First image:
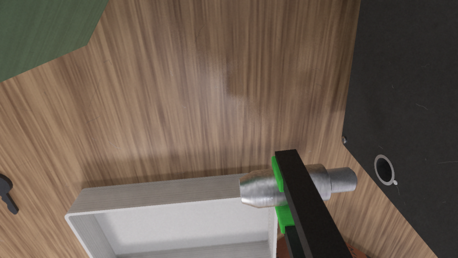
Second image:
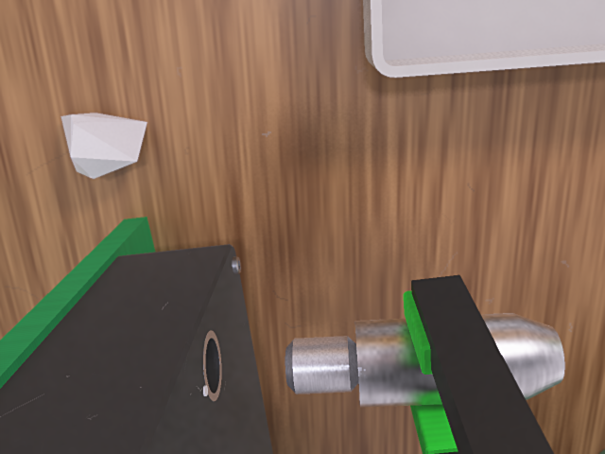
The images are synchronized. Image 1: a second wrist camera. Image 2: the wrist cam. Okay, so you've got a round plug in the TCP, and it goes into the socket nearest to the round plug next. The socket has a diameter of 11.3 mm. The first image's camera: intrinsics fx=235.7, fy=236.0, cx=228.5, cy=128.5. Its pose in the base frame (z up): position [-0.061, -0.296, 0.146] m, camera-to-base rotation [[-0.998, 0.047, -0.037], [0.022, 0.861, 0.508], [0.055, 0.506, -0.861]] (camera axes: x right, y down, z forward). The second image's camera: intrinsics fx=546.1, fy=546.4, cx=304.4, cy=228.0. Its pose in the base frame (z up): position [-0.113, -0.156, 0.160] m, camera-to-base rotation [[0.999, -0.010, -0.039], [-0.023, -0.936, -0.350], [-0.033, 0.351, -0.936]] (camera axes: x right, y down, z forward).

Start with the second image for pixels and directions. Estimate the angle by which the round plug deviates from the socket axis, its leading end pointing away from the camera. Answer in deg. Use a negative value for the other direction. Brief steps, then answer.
Leading end at (287, 366)
50 mm back along its center line: (542, 355)
If it were straight, that would be at (542, 343)
The difference has a component of 1.1 px further from the camera
At about 1.67 px/mm, that's 1.1 / 1.67 = 0.7 mm
Its tail end leans asin(0.7 / 50) = 1° that way, so its leading end points nearer to the camera
=> -1
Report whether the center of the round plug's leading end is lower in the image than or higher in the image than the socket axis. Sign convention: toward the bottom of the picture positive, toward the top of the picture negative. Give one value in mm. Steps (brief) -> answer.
Leading end at (287, 366), socket at (212, 365)
Gap along the axis ≈ 15.9 mm
Pushed straight in, it lands at (210, 373)
Its miss has a component of 7.6 px toward the bottom of the picture
Scale that way ≈ 5.01 px/mm
Offset = 7.6 / 5.01 = 1.5 mm
=> 1.5
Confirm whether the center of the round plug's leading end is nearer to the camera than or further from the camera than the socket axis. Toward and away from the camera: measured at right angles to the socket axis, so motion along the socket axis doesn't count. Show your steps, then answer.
The second image: leading end at (287, 366), socket at (212, 365)
The first image: leading end at (352, 178), socket at (383, 169)
Let g be the gap along the axis, d the offset away from the second image's camera, and s the offset downward in the second image
s ≈ 1.5 mm
In the second image it looks 14.8 mm out along the axis: 0.97 g + 0.26 d = 14.8
In the first image it looks 2.0 mm across the axis (down is positive): -0.98 d - 0.19 s = 2.0
Solving: g = 15.9 mm, d = -2.3 mm
=> Nearer
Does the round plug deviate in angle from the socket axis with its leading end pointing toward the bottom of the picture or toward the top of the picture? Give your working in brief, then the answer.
Leading end at (287, 366)
50 mm back along its center line: (542, 355)
If it were straight, that would be at (542, 343)
The difference has a component of 11.5 px toward the bottom of the picture
At about 5.34 px/mm, that's 11.5 / 5.34 = 2.2 mm
Its tail end leans asin(2.2 / 50) = 3° that way, so its leading end points toward the top of the picture
=> Up
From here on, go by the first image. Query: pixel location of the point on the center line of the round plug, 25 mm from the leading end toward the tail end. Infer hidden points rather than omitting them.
(298, 184)
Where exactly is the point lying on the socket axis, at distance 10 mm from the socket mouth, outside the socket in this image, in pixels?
(362, 172)
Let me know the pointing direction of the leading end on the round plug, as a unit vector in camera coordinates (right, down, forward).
[0.99, -0.10, 0.02]
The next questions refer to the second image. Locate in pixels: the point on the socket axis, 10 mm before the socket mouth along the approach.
(260, 361)
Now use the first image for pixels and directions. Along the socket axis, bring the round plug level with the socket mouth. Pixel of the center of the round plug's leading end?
(387, 173)
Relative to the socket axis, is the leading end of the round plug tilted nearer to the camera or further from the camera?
Further
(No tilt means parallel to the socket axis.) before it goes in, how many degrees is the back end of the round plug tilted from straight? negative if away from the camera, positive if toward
+2°
